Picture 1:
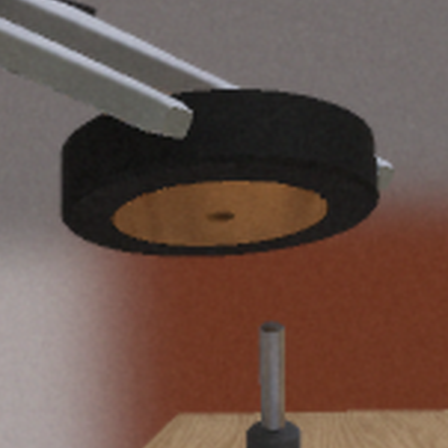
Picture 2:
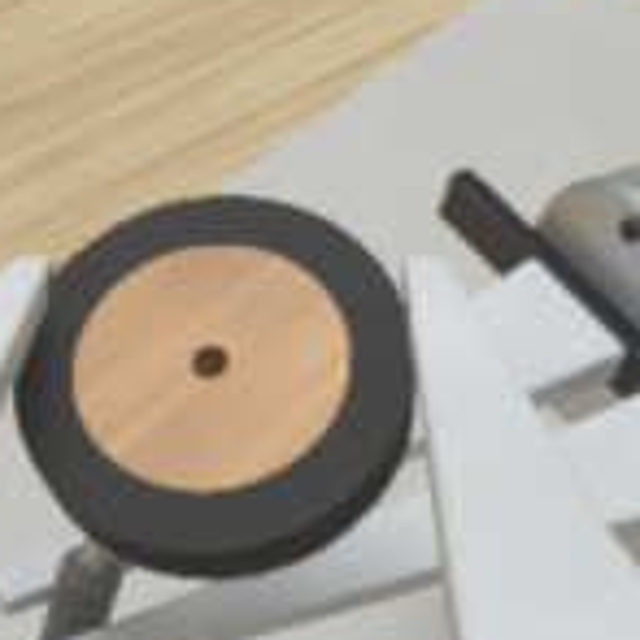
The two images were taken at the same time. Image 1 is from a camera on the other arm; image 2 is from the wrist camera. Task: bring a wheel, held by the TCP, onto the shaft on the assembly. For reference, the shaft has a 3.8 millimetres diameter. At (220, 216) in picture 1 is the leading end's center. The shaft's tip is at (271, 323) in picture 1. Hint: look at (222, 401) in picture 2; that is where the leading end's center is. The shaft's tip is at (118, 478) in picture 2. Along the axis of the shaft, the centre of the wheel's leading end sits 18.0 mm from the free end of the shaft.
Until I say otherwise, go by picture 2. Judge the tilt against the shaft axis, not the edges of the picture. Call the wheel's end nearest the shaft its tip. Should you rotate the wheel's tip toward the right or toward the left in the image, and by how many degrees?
Toward the left, 17°
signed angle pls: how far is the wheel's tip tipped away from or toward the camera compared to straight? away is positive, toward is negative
+25°
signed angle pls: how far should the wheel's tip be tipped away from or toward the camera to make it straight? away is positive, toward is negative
-25°
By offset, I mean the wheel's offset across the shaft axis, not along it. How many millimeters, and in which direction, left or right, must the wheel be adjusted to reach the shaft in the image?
8.9 mm, left
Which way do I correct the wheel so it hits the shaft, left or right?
left
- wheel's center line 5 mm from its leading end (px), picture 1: (218, 183)
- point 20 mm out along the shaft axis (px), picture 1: (270, 194)
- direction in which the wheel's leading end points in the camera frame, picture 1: [0.07, 0.99, -0.08]
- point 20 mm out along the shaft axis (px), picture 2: (153, 361)
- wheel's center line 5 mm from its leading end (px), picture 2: (215, 381)
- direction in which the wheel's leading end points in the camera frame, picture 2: [0.09, 0.55, 0.83]
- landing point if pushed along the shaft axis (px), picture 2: (186, 503)
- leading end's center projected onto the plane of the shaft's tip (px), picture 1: (223, 336)
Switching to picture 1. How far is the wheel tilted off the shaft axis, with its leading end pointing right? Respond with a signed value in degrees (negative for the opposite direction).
2
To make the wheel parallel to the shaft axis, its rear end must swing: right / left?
right
